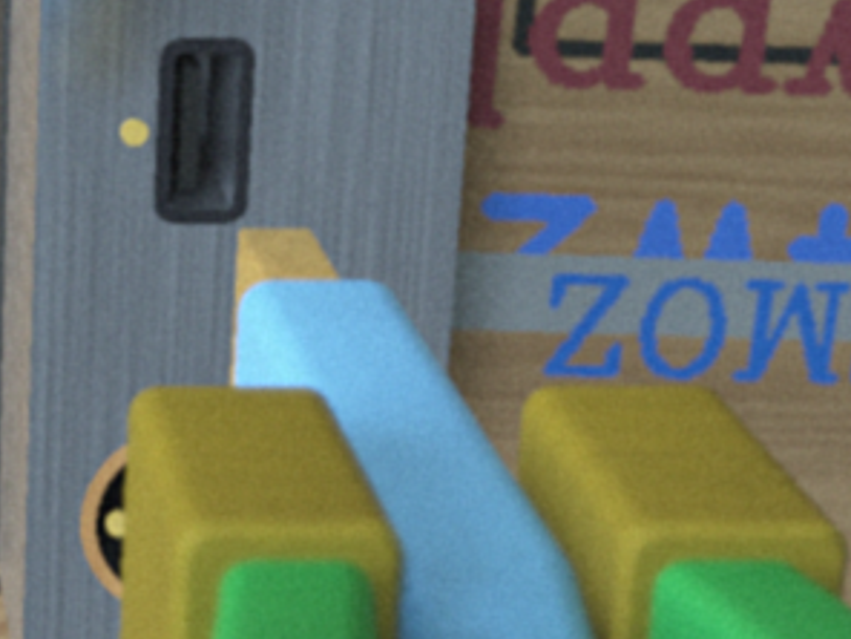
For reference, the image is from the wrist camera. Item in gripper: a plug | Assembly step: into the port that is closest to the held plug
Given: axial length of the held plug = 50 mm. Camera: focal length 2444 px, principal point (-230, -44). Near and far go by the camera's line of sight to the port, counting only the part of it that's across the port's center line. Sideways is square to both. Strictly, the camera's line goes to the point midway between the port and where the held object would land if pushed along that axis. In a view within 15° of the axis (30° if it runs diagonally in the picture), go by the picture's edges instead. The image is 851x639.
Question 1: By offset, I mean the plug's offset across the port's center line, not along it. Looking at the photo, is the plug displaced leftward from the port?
Yes

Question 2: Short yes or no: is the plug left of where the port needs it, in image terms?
Yes
